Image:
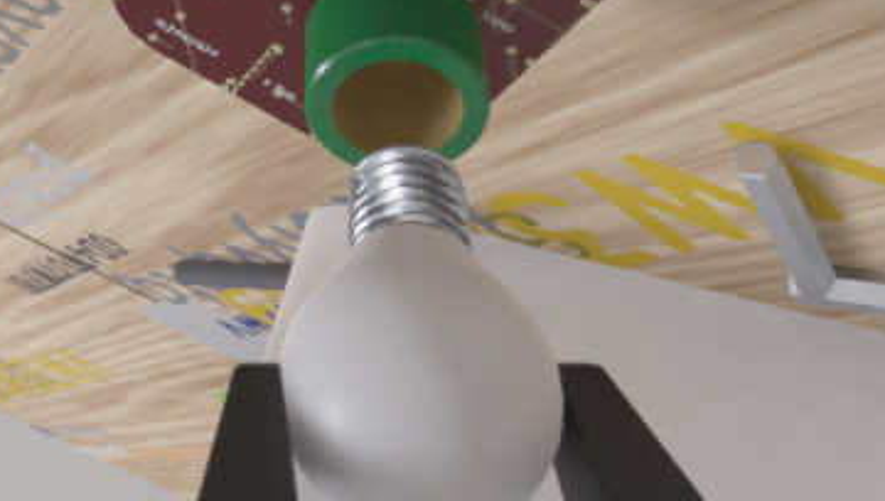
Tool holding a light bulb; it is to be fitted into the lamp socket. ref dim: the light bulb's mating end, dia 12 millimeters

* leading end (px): (406, 187)
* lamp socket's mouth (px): (396, 110)
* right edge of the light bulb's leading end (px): (464, 186)
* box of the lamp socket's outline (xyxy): [331, 59, 463, 158]
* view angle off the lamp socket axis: 41°
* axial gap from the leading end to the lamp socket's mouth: 6.0 mm
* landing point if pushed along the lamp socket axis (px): (403, 147)
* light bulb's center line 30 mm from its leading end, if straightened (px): (423, 438)
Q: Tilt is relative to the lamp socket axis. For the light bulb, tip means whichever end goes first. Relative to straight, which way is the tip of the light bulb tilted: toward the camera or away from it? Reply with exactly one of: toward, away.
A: away
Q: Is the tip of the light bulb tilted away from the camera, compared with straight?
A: Yes
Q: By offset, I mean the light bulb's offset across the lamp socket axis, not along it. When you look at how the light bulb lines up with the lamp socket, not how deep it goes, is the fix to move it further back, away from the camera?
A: No
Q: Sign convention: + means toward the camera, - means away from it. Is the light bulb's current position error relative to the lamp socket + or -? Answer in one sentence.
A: The error is -.
